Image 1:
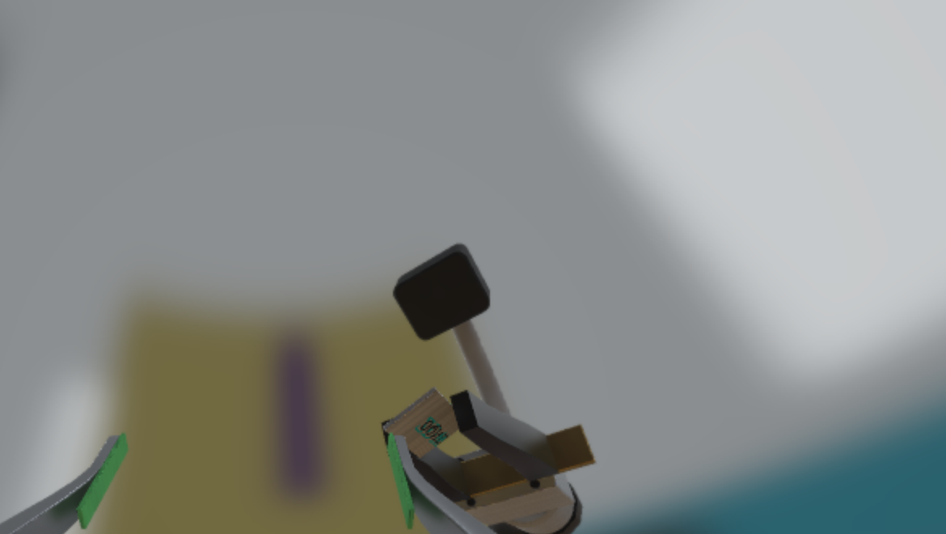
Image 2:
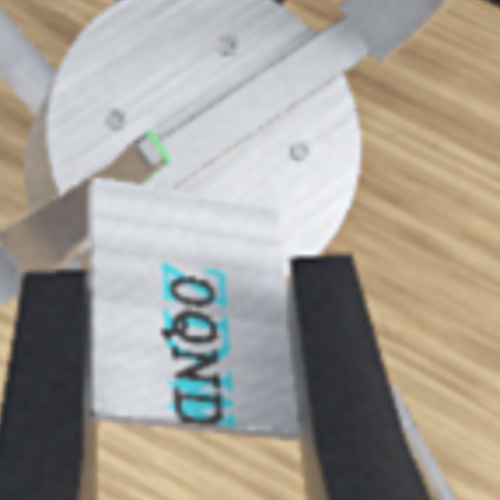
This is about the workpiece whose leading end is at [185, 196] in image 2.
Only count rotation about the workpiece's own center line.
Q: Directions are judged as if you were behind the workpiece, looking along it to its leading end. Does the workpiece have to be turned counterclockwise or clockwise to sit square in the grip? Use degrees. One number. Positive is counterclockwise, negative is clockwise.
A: 20
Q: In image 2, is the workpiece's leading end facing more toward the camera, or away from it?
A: away
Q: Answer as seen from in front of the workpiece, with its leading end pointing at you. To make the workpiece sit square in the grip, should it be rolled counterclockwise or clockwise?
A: clockwise
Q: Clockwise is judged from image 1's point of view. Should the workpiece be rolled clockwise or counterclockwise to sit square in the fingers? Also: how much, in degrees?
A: clockwise, 20 degrees
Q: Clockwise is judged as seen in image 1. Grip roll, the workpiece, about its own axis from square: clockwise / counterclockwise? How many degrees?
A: counterclockwise, 20 degrees
